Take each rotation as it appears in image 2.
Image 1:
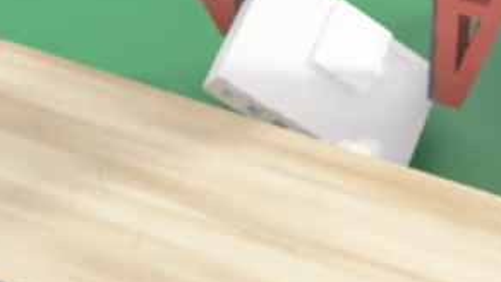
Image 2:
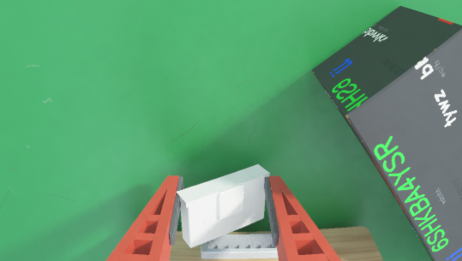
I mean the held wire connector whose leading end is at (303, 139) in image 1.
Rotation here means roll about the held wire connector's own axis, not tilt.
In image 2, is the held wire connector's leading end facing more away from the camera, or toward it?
Away
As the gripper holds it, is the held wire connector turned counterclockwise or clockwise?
Counterclockwise
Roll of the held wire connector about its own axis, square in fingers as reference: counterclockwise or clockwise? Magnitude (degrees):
Counterclockwise, 32°
